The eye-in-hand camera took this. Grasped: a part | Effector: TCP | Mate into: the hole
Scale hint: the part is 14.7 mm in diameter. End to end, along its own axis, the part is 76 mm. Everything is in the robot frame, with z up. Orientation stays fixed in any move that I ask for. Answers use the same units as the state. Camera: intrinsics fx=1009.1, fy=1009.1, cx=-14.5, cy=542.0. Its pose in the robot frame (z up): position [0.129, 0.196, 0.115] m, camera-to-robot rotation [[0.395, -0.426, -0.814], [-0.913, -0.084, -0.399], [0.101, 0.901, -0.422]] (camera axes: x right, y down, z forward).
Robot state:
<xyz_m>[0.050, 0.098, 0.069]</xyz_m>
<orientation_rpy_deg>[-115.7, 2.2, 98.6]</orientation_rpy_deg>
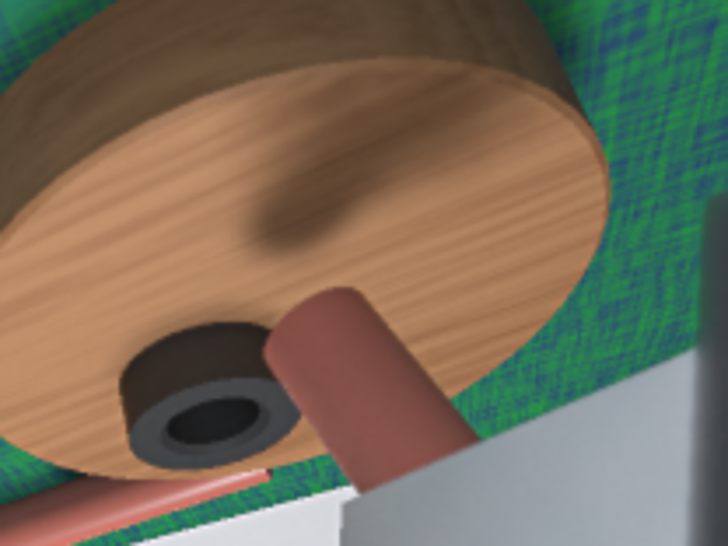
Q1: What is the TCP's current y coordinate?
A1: 0.098 m

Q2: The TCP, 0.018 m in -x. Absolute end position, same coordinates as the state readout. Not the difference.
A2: [0.032, 0.098, 0.069]
